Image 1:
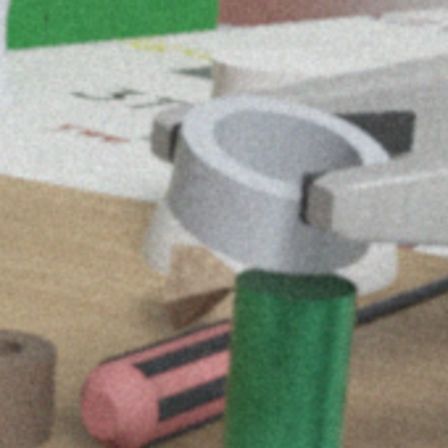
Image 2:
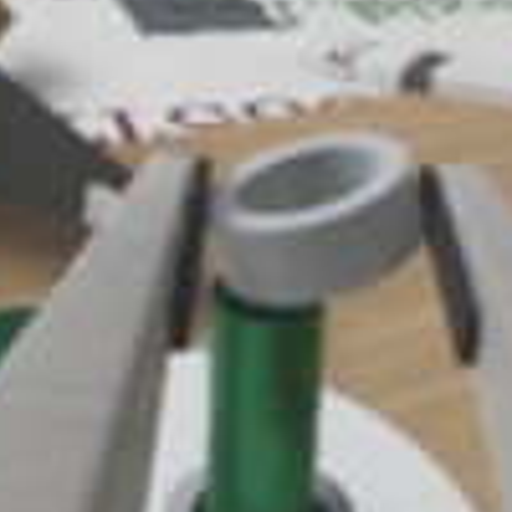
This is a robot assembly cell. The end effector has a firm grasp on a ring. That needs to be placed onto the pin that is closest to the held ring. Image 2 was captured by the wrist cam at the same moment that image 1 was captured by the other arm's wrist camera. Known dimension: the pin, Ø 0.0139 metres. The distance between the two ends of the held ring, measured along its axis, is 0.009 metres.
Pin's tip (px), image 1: (296, 282)
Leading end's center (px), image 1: (268, 217)
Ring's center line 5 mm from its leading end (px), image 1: (279, 179)
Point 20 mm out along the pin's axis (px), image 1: (312, 105)
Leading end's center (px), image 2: (325, 250)
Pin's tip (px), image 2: (268, 292)
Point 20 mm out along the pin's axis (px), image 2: (274, 132)
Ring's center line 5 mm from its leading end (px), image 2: (315, 211)
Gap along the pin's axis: 6 mm
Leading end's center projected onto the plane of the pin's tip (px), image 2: (323, 295)
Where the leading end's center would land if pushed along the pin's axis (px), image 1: (264, 266)
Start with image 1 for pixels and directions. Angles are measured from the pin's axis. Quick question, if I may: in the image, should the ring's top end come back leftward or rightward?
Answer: It should come back 10° leftward.
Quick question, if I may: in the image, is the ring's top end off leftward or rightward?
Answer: It is off 10° rightward.
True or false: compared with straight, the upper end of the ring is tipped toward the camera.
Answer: True
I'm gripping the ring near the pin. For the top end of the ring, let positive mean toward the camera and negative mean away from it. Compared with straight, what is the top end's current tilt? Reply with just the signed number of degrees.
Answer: 14
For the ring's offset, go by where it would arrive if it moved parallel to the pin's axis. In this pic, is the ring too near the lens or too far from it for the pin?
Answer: Too far
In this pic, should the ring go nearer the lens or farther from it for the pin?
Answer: Nearer
